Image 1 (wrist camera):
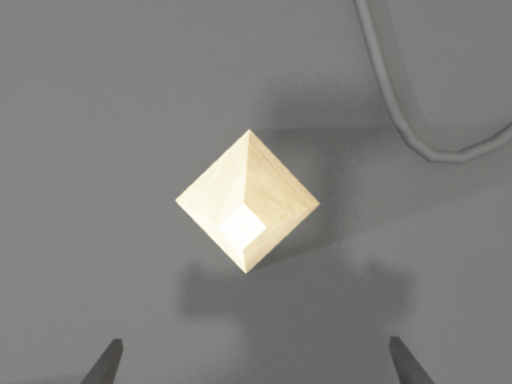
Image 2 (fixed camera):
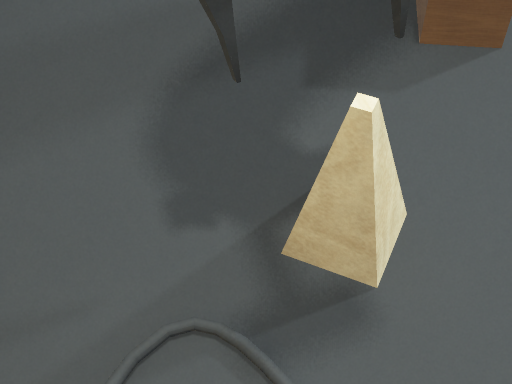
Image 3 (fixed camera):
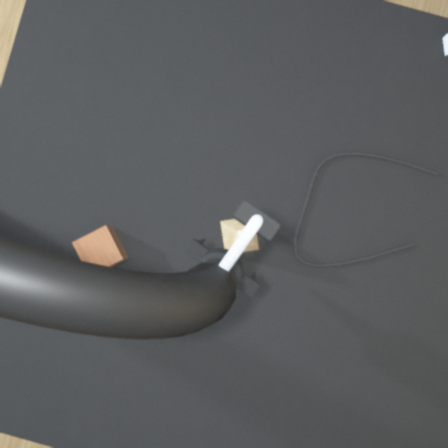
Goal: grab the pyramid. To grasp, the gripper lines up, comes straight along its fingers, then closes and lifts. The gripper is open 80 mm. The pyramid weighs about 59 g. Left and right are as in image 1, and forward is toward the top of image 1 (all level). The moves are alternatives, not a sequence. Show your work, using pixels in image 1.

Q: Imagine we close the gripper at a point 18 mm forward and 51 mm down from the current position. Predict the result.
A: Open fingertips: [158, 250] and [351, 248]
Their height above the table: 40 mm
Way in: clear.
The fingers overlap it by 13 mm from their tips.
They meet a corner or a slope.
That's too steep for friction to hold.
Answer: It slips out as the fingers close.

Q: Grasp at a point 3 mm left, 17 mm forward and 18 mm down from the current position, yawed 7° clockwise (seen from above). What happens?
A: Open fingertips: [128, 258] and [362, 284]
Their height above the table: 72 mm
Way in: clear.
Between the pads: nothing. They close 4 mm to the side of it.
Answer: The fingers miss it, and close on air.
